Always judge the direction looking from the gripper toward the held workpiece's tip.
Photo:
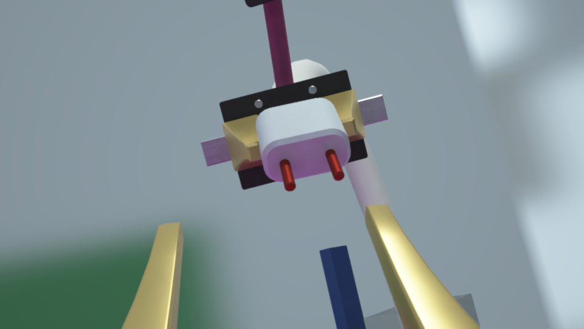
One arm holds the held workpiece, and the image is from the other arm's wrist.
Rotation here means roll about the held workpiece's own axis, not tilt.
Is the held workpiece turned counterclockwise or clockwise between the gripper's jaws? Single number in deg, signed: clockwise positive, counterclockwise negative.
-3
